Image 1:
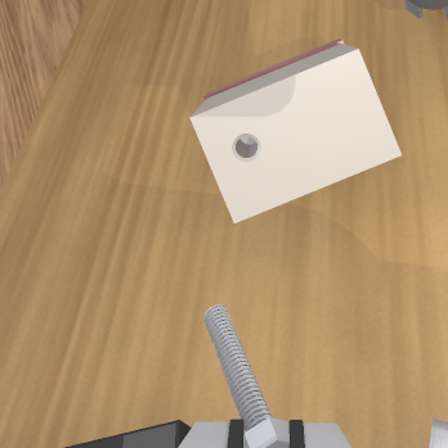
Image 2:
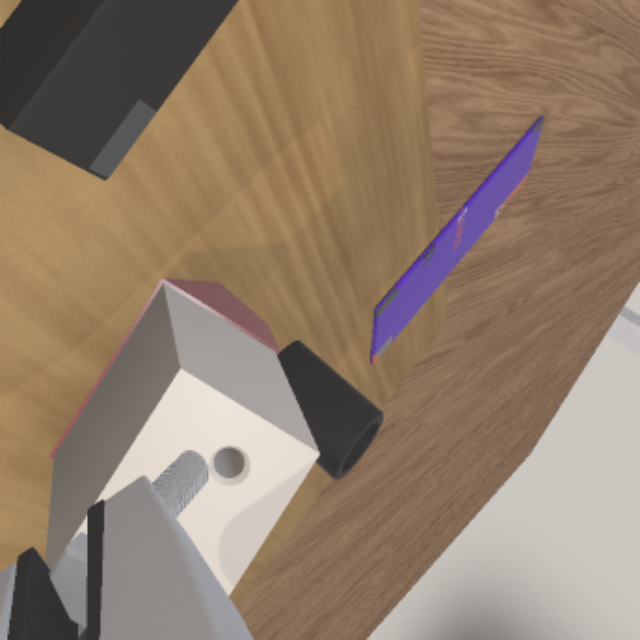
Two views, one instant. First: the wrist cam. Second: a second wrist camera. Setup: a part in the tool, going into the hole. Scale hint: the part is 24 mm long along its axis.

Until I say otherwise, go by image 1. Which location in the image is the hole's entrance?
(246, 147)

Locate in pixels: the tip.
(215, 313)

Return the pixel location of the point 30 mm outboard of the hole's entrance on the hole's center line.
(237, 186)

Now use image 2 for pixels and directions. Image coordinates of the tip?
(194, 467)

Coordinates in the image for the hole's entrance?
(230, 465)

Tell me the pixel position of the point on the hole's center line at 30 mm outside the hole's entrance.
(271, 624)

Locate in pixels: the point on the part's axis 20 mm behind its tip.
(102, 566)

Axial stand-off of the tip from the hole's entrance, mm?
31 mm

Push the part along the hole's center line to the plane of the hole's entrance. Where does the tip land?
(170, 342)

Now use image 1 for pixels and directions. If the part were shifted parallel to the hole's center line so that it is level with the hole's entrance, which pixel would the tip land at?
(229, 242)

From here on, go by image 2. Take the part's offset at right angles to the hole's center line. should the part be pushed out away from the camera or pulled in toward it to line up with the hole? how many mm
pushed out away from the camera, 20 mm

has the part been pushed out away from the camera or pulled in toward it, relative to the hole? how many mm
pulled in toward the camera, 20 mm

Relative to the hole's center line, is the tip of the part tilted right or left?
Right

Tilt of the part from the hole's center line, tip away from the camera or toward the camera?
Away
